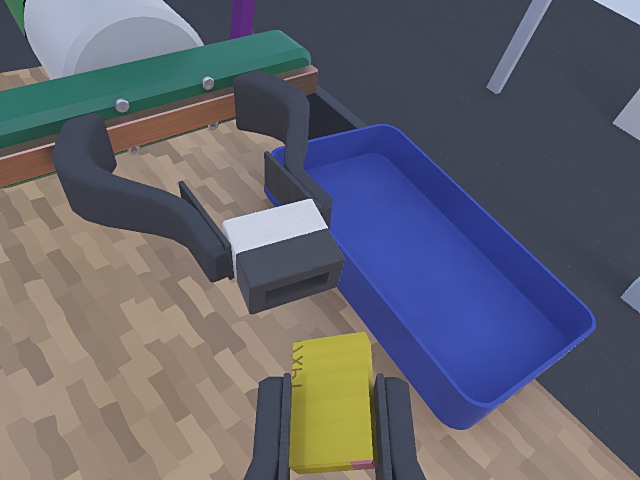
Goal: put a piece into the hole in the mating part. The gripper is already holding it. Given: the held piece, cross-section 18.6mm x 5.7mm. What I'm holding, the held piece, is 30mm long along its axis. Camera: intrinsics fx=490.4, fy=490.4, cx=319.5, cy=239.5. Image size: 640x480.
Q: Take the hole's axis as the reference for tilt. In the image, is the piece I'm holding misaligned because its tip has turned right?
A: Yes
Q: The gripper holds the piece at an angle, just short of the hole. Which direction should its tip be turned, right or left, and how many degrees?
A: Left, 22.7 degrees
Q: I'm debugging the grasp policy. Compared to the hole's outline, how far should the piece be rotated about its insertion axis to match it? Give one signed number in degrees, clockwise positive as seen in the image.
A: 24.1°
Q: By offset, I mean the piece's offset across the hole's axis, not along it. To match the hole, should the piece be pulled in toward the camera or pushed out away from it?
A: Pushed out
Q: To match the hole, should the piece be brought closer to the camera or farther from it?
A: Farther
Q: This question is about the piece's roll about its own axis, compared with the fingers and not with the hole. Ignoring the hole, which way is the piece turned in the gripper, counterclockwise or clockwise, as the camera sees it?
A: It's turned counterclockwise in the gripper.
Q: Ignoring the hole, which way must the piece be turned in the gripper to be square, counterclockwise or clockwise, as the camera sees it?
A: It must be turned clockwise in the gripper.
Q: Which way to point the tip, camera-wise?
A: Toward the camera.
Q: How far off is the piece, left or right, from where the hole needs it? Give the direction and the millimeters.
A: 2.2 mm right
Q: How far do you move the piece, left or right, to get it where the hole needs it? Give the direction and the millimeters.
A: 2.2 mm left
